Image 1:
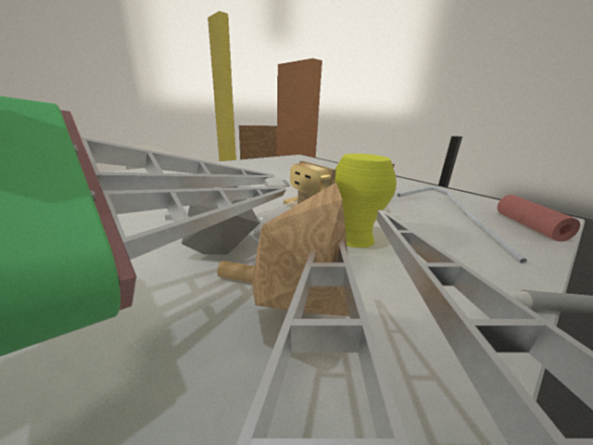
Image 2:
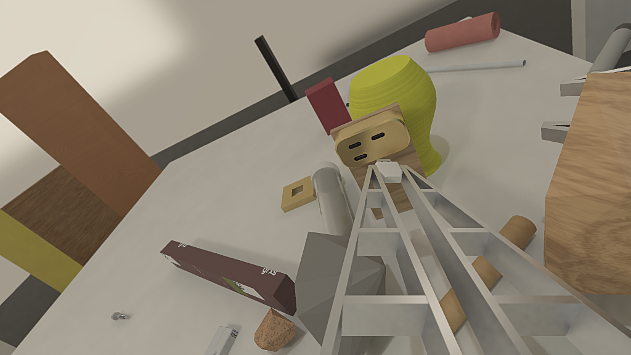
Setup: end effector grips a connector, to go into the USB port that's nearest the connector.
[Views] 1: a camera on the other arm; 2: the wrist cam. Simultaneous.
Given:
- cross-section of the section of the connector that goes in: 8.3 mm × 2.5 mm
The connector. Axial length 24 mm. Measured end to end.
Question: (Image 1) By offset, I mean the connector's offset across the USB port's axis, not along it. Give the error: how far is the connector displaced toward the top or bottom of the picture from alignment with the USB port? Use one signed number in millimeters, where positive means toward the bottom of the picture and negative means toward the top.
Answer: +3.1 mm
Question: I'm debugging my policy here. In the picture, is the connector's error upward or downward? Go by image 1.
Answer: Downward
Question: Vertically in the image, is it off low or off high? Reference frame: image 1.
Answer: Low
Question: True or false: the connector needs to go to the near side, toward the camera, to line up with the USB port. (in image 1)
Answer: True
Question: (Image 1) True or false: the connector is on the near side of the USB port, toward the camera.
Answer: False
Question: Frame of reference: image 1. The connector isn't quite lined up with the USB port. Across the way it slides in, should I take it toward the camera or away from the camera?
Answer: toward
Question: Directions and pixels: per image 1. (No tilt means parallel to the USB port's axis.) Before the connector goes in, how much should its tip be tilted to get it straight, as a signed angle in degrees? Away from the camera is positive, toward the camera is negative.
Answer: -10°
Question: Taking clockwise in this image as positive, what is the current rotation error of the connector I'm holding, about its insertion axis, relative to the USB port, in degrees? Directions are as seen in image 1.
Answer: +27°
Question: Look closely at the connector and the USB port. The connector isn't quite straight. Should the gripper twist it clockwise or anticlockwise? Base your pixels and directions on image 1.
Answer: anticlockwise
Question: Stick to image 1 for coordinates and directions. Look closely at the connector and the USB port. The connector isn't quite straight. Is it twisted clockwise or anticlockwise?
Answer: clockwise
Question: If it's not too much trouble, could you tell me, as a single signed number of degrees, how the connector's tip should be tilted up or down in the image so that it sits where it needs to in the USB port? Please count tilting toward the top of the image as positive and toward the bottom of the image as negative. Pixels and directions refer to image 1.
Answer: +5°
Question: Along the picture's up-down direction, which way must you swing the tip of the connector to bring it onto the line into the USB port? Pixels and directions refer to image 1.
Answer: Upward
